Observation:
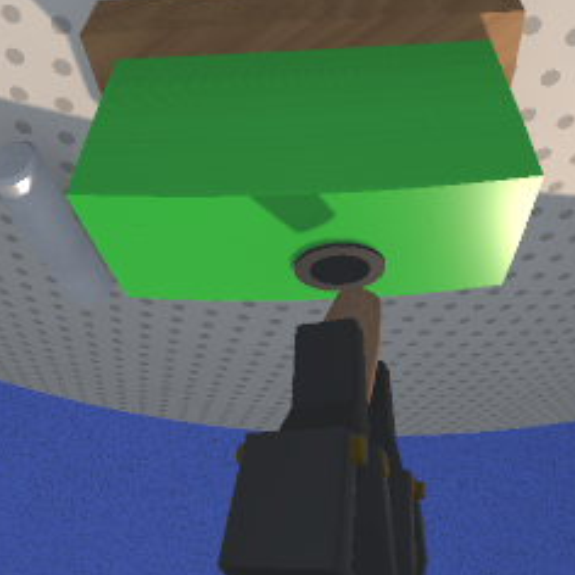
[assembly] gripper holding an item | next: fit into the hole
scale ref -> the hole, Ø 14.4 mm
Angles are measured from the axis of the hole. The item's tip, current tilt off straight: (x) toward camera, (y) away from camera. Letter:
y

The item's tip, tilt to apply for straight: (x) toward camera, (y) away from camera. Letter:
x

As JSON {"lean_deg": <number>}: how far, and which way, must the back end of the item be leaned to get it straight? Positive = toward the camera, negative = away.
{"lean_deg": -17}

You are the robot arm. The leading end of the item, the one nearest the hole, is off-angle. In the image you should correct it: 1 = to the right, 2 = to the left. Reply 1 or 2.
2

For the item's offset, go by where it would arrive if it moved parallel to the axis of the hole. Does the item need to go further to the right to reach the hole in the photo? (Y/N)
N

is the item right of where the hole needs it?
yes

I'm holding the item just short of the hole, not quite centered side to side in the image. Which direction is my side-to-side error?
Rightward.
